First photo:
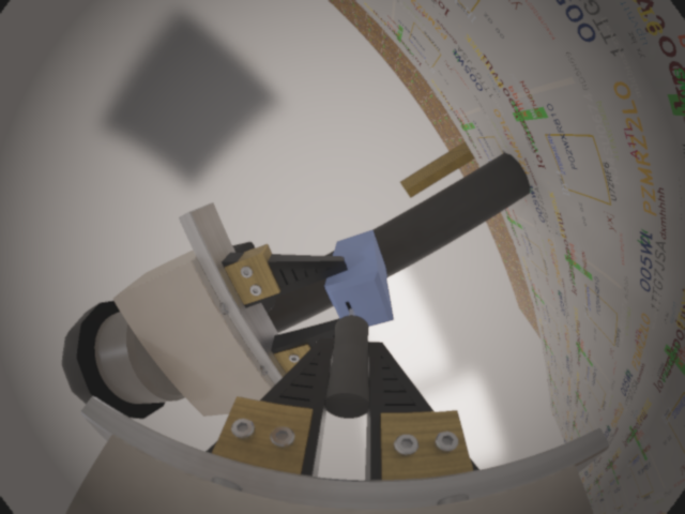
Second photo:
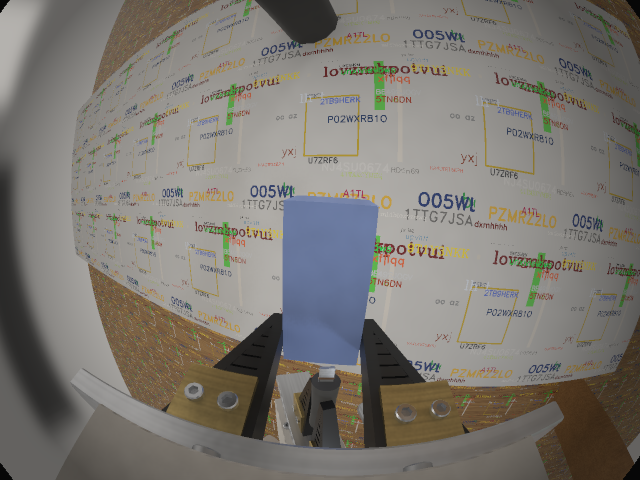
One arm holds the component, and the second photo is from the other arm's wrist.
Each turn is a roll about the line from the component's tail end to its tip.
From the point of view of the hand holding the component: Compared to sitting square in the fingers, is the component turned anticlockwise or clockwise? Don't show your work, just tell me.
Anticlockwise
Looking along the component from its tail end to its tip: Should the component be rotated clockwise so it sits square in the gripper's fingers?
Yes
